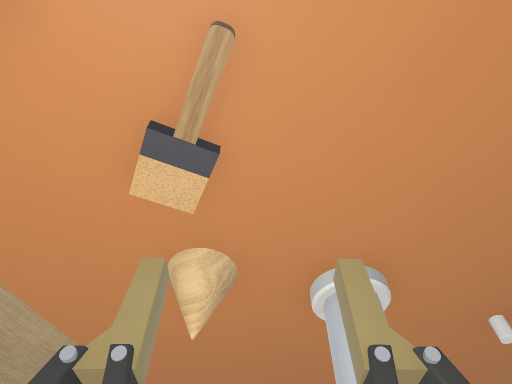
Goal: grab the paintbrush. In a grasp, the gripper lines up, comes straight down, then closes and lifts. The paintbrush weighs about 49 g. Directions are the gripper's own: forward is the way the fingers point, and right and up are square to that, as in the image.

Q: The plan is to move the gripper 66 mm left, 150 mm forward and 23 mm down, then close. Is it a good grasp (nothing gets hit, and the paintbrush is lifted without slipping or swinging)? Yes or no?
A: Yes
